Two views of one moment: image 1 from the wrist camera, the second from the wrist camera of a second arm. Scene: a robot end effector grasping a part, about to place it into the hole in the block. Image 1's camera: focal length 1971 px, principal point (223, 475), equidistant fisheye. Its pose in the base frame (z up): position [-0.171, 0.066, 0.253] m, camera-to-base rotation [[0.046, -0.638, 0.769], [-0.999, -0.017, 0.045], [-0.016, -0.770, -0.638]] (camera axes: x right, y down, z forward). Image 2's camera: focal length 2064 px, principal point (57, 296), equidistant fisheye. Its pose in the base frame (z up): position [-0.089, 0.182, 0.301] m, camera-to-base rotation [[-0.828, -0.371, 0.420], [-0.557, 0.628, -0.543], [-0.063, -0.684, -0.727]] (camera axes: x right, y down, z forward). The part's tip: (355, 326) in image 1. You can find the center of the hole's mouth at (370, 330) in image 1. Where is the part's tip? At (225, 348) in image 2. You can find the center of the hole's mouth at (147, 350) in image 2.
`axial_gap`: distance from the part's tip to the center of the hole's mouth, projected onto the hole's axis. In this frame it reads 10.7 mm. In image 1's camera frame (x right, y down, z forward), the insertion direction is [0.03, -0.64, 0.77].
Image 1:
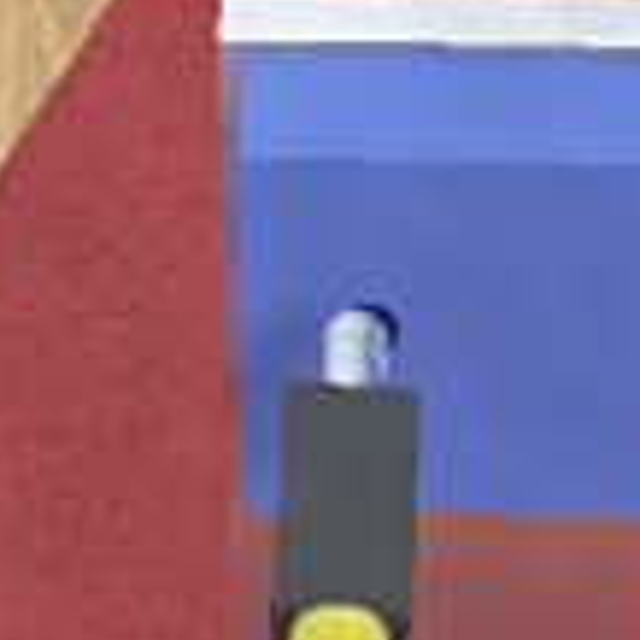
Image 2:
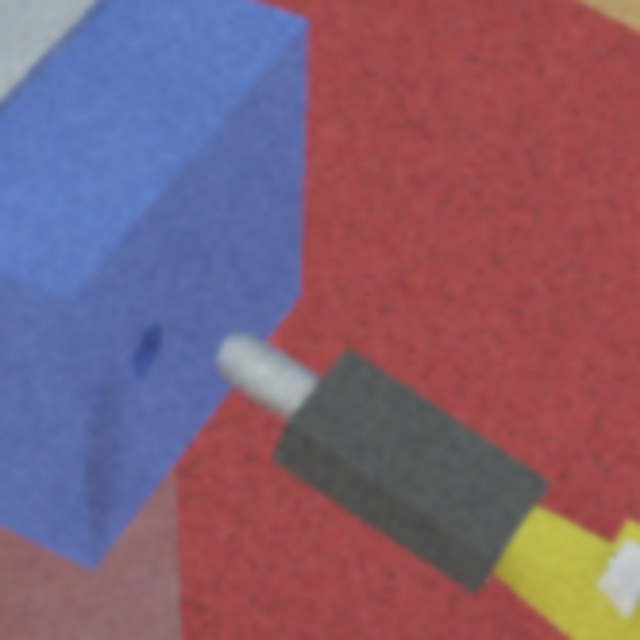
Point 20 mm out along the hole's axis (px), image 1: (376, 452)
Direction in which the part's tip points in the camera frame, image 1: [0.08, -0.79, 0.61]
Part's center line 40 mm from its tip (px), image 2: (555, 566)
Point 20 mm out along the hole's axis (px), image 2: (312, 421)
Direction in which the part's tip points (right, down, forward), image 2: [-0.80, -0.53, 0.27]
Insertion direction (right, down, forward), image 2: [-0.84, -0.36, 0.41]
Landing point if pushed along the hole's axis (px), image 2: (135, 310)
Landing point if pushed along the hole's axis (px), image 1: (353, 264)
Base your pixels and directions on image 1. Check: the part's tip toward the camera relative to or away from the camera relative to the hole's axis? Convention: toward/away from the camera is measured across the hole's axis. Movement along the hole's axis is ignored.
Toward
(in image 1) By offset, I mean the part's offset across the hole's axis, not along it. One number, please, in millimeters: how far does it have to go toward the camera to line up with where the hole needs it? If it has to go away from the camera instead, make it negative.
-8.3 mm
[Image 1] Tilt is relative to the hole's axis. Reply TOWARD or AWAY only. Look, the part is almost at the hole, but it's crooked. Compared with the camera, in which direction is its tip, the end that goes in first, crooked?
TOWARD
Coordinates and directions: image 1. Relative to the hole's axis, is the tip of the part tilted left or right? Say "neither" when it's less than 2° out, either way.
Right
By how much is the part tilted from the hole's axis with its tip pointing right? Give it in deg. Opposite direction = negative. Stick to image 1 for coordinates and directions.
+4
